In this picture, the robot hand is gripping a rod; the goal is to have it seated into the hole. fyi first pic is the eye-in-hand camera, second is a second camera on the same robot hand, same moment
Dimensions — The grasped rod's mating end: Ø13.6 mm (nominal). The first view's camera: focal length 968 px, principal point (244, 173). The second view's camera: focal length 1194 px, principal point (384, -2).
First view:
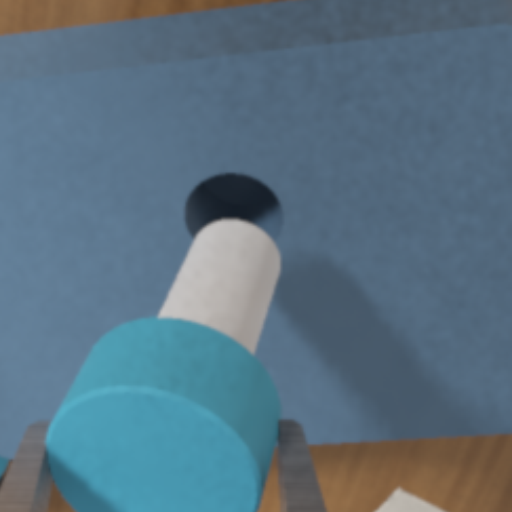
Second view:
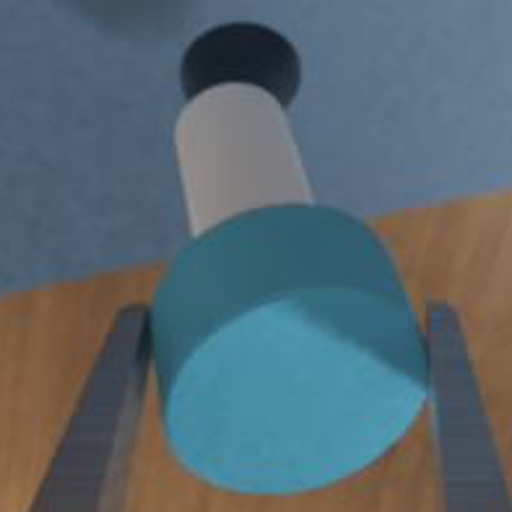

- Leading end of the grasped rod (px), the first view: (235, 258)
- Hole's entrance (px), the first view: (233, 217)
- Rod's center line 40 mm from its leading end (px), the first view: (161, 448)
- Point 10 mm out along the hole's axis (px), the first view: (227, 250)
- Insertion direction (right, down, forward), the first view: [0.08, -0.47, 0.88]
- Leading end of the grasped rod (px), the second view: (231, 131)
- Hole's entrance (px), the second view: (240, 75)
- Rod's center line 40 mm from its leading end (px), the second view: (291, 363)
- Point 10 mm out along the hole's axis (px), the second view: (242, 117)
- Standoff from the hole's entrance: 12.5 mm
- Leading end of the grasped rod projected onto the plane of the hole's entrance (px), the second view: (229, 77)
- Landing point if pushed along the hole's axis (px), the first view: (243, 216)
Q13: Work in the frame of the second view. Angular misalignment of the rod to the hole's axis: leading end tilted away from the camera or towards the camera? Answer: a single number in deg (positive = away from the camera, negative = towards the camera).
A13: 0.3
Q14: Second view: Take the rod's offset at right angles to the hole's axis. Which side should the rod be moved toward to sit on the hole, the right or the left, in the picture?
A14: right
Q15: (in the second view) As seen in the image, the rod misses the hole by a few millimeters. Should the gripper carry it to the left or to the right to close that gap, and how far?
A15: To the right, 1.5 mm
